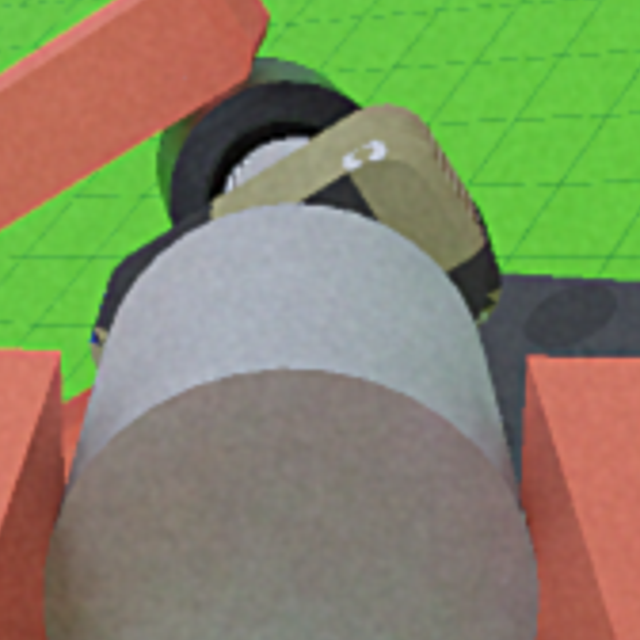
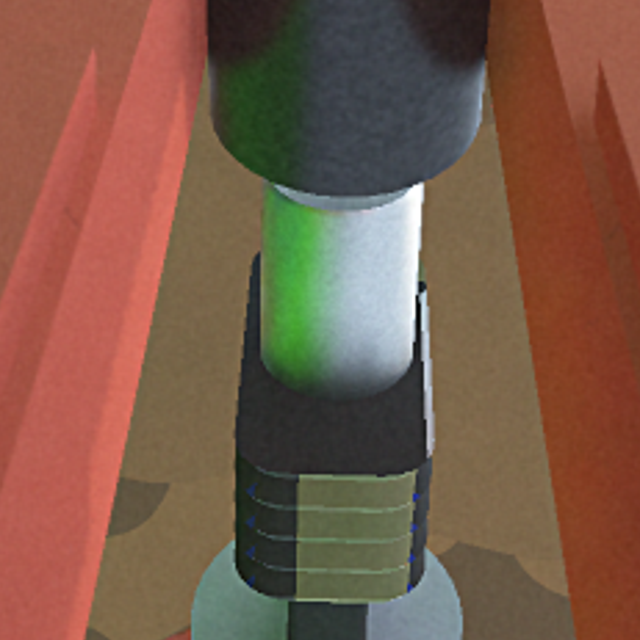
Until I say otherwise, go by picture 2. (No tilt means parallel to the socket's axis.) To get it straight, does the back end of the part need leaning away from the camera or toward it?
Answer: Away from the camera
